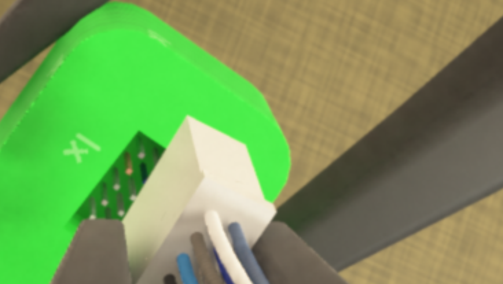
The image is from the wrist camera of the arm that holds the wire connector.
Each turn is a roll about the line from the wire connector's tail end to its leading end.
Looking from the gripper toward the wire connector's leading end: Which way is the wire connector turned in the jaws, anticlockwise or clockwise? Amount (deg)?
Clockwise, 27 deg

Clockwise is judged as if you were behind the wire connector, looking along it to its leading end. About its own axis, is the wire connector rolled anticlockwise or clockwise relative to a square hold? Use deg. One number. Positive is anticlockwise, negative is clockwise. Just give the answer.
-27

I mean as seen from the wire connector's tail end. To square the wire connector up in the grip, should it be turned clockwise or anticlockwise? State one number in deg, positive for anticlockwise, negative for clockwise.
+27
